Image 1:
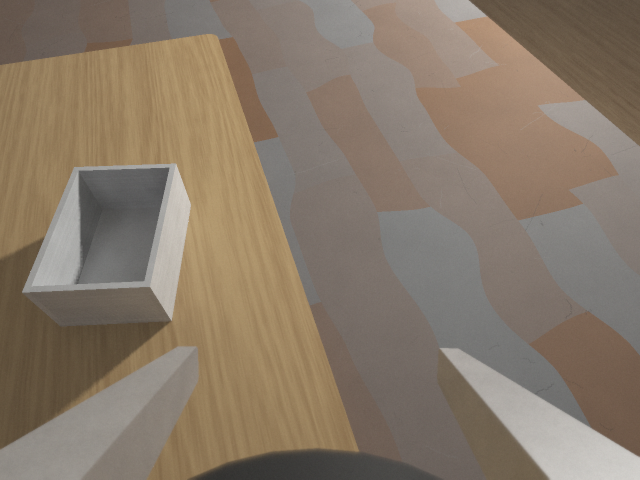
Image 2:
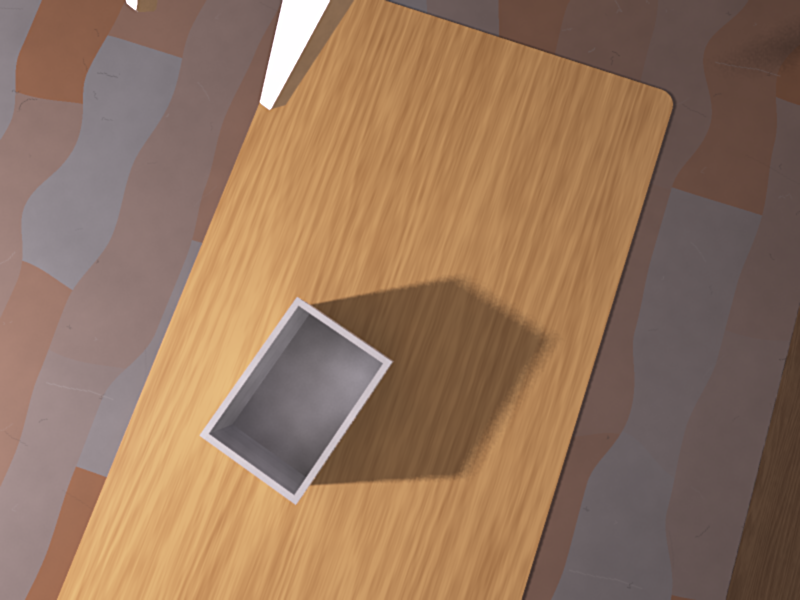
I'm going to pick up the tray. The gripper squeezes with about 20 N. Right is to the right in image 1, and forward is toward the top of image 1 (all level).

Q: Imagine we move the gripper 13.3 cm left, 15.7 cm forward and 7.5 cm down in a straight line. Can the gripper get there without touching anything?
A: No
